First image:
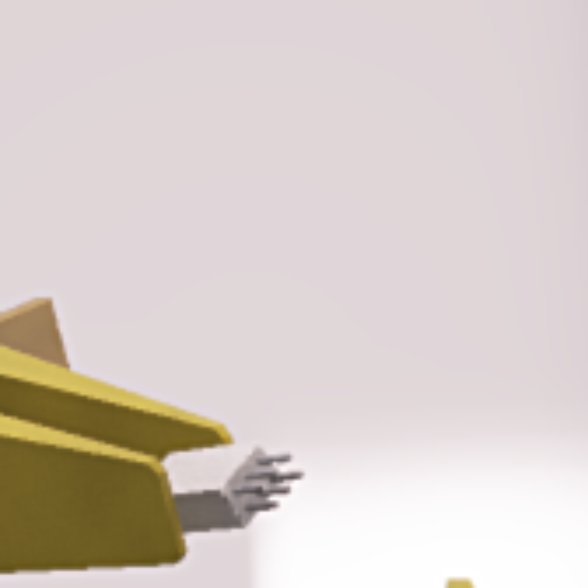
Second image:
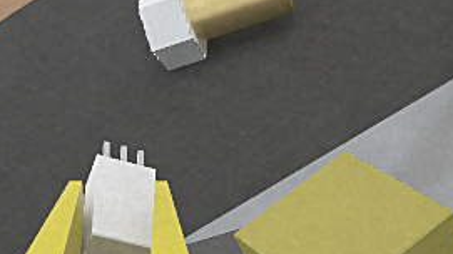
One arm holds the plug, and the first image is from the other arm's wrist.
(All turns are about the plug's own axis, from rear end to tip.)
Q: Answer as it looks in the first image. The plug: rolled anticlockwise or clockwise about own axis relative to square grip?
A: anticlockwise
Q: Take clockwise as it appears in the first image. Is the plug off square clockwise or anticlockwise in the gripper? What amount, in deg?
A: anticlockwise, 18.6 deg
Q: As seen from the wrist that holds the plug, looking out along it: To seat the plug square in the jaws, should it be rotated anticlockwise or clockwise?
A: anticlockwise
